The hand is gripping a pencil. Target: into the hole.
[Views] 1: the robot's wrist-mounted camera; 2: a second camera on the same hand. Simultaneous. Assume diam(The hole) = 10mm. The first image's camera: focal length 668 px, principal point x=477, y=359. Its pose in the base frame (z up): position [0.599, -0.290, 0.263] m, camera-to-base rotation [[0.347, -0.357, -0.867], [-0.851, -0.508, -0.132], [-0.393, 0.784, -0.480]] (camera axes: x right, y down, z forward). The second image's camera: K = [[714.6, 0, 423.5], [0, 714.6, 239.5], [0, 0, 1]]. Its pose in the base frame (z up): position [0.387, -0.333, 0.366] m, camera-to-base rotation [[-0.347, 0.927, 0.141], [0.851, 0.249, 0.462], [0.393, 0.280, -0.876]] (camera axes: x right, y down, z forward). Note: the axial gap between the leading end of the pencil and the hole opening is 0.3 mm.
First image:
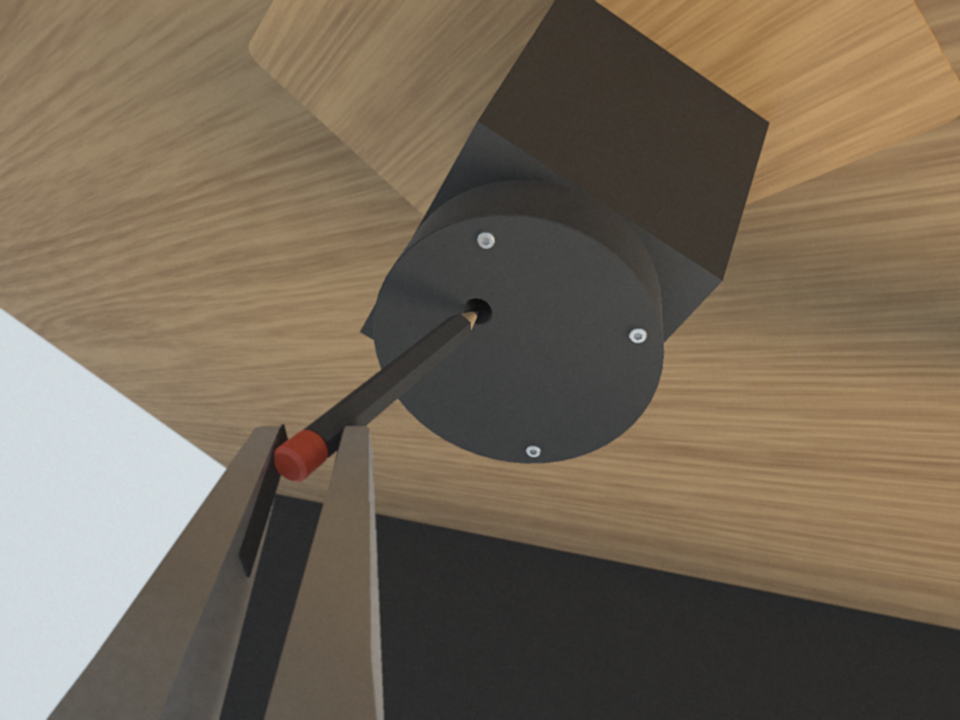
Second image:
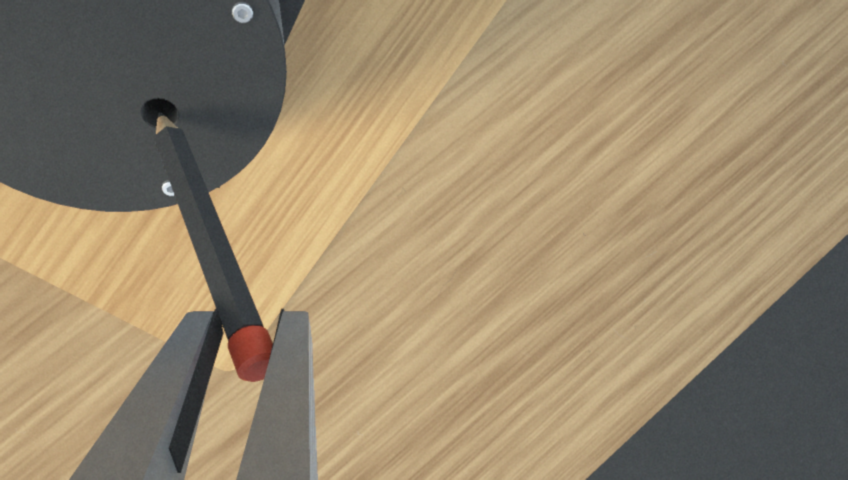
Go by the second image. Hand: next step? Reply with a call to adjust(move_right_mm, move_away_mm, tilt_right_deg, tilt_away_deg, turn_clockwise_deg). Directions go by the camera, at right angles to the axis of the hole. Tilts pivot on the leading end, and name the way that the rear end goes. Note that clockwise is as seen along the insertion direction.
adjust(0.0, 0.1, -16, 0, 0)
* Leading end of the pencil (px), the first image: x=477, y=312
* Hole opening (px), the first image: x=477, y=311
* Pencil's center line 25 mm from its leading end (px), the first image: x=441, y=341
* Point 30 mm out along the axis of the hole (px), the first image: x=457, y=359
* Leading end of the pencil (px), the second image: x=160, y=113
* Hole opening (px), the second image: x=160, y=113
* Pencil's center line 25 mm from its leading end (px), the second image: x=180, y=165
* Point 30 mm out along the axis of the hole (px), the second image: x=152, y=174
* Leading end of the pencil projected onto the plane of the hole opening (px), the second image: x=160, y=113
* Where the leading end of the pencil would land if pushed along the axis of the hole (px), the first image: x=477, y=312
